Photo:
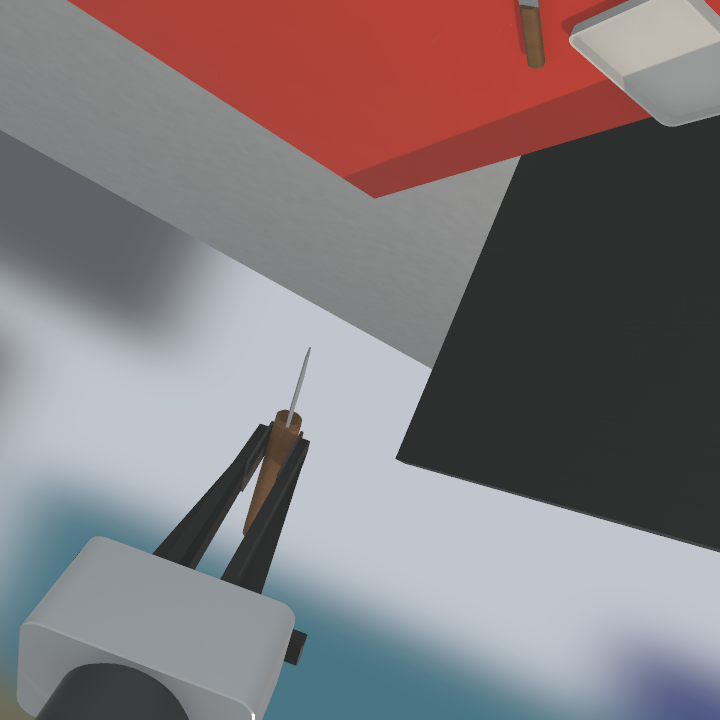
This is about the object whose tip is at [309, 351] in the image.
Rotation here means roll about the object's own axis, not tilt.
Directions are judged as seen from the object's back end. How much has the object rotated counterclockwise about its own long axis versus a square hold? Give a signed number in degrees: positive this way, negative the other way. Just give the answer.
-11
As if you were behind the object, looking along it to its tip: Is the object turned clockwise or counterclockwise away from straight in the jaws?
Clockwise
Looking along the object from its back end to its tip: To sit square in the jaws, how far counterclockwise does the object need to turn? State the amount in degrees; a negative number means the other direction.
11
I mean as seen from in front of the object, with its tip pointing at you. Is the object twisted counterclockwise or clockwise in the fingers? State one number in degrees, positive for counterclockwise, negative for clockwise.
11
